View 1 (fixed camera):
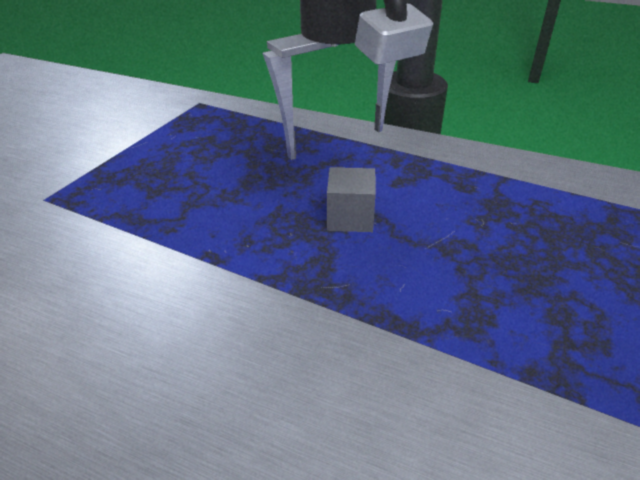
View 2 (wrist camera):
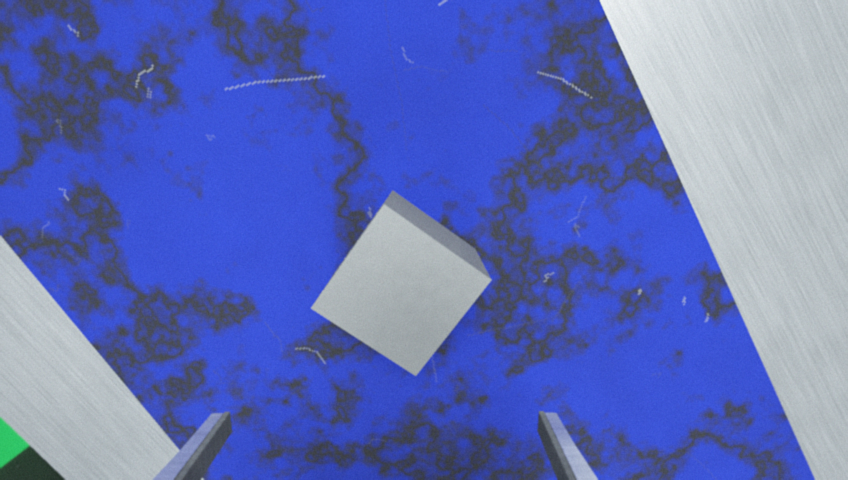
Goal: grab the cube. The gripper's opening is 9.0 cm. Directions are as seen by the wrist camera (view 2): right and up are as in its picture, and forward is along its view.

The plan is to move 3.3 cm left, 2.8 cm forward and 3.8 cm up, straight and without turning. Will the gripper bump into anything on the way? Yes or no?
Yes

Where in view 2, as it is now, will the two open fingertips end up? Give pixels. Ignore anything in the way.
[175, 282] and [425, 282]
